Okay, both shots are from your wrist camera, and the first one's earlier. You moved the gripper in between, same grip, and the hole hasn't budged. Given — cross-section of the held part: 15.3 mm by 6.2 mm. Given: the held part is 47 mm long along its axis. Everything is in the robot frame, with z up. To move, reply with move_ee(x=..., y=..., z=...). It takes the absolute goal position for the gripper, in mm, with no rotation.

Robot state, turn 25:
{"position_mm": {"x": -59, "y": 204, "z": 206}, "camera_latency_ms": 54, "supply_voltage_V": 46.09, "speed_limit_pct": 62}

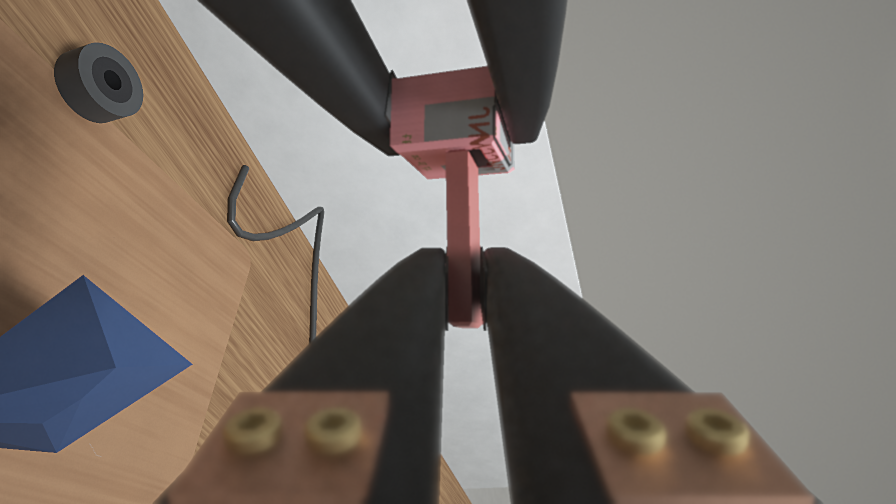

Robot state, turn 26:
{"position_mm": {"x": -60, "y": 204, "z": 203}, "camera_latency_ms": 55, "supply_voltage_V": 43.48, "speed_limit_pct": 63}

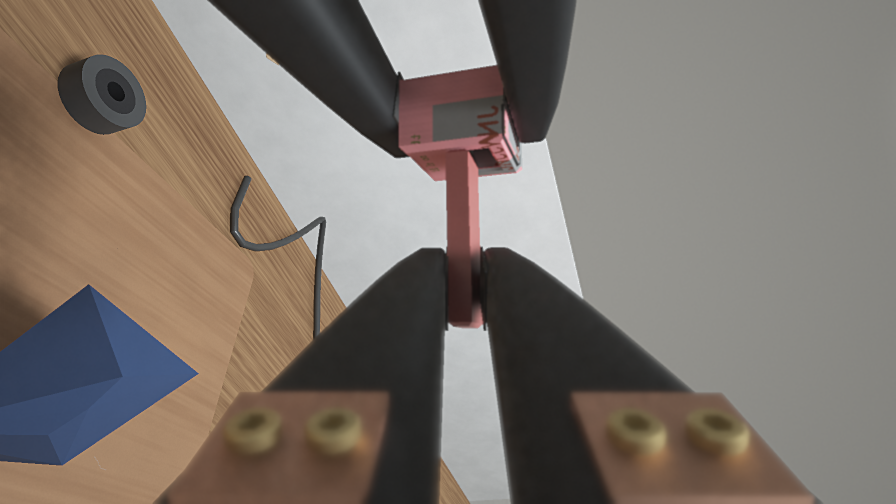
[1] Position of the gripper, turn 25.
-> {"x": -59, "y": 204, "z": 206}
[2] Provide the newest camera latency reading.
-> 55 ms
